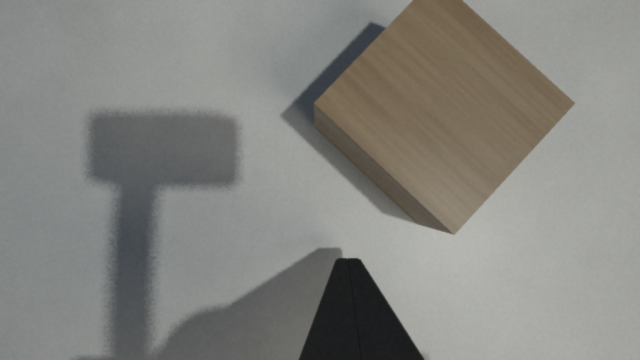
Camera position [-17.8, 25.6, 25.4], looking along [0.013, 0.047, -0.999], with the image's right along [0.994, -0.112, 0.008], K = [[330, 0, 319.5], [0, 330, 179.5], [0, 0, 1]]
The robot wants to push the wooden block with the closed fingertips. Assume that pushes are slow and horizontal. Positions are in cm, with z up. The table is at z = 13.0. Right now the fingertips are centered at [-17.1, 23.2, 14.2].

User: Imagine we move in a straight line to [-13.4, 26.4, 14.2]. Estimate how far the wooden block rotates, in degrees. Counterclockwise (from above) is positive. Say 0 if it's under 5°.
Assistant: 27

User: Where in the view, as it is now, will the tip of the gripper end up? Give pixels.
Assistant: [443, 158]

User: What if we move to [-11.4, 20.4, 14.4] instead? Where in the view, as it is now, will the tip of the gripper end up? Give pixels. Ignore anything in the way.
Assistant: [529, 332]
